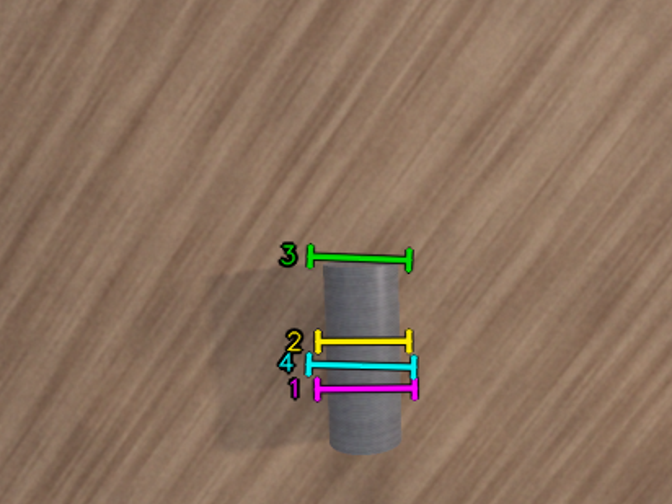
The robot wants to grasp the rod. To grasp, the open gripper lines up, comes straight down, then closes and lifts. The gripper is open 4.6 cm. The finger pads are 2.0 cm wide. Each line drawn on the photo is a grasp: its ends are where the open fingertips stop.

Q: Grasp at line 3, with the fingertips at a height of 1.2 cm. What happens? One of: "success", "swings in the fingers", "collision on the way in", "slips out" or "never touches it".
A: success
